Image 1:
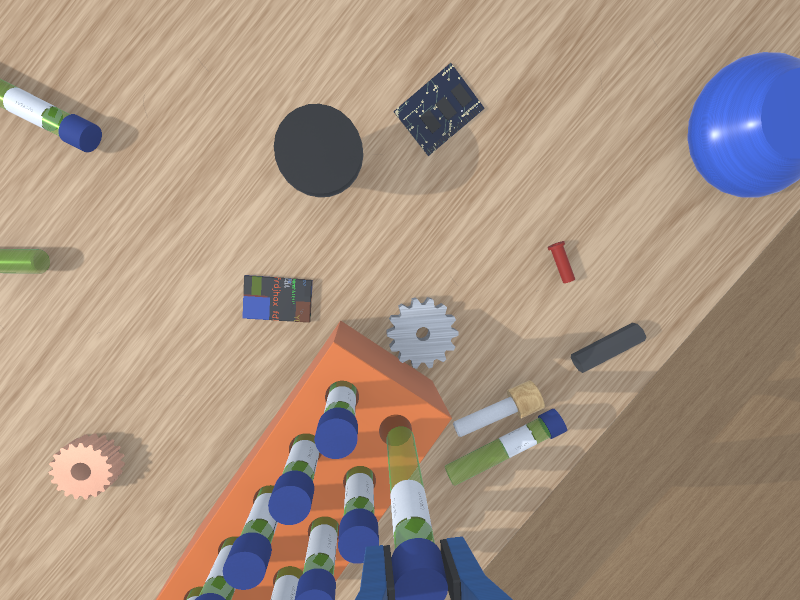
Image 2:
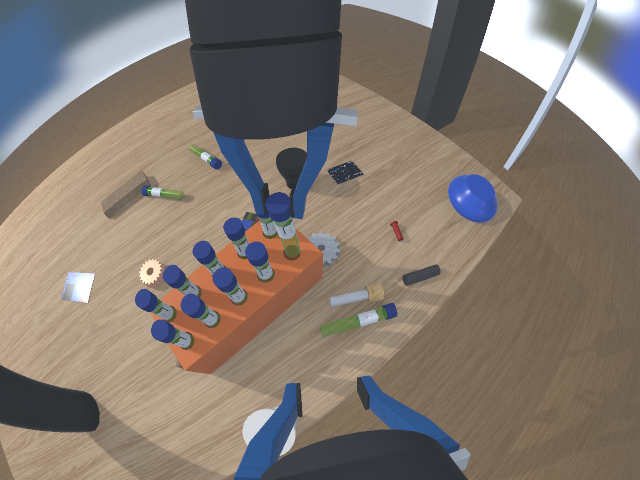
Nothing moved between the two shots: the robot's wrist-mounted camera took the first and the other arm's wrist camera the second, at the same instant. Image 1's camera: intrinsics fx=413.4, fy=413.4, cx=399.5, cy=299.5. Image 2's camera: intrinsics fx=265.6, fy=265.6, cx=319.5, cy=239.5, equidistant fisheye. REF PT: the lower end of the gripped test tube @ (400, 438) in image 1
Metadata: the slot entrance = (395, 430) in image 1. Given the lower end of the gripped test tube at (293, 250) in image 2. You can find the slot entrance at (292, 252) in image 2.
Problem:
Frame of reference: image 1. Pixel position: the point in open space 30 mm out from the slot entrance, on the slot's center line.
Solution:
(400, 455)

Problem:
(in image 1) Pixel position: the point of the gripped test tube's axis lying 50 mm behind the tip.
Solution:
(408, 499)

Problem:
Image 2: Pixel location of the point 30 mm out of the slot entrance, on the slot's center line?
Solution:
(289, 238)

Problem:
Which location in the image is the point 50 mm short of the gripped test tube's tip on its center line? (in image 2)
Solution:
(286, 229)

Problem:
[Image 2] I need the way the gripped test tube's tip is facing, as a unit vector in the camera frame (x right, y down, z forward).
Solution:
[0.03, 0.41, 0.91]

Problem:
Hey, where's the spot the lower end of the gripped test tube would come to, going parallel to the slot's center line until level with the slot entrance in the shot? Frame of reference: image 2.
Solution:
(293, 253)

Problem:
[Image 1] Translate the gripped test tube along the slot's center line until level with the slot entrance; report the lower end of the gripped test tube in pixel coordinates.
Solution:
(399, 432)

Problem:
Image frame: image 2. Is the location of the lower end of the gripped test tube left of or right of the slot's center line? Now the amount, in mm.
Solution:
right, 1.4 mm

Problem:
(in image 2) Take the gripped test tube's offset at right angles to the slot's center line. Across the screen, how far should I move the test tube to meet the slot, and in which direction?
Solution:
1.4 mm to the left

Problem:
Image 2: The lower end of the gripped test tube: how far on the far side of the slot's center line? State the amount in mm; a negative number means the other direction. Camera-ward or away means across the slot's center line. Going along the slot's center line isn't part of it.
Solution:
-2.1

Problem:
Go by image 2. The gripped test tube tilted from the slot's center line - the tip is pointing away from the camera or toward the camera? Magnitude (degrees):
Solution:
away, 5 degrees

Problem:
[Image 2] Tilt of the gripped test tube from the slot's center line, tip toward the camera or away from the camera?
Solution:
away

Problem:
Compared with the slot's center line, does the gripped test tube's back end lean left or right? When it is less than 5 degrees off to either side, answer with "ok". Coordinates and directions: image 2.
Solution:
ok

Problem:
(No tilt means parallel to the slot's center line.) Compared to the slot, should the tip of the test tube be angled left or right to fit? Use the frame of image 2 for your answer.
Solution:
Left.

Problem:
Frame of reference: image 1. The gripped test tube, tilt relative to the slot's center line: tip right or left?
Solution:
right

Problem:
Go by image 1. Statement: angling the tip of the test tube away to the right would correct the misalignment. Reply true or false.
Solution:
false
